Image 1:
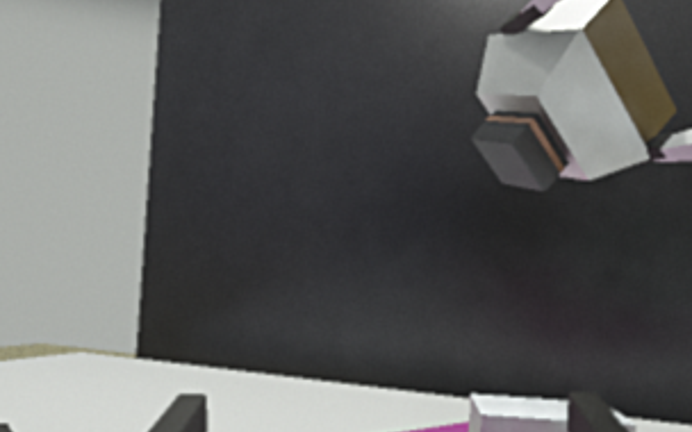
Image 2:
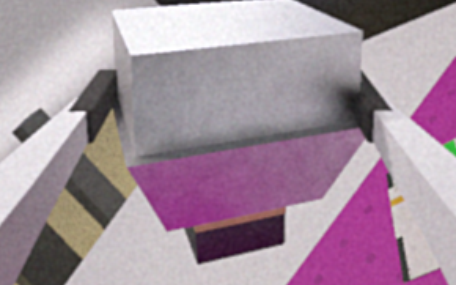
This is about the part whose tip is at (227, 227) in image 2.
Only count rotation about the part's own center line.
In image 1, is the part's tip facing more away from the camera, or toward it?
Toward
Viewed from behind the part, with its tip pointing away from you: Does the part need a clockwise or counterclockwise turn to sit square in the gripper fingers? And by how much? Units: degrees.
Clockwise, 18°
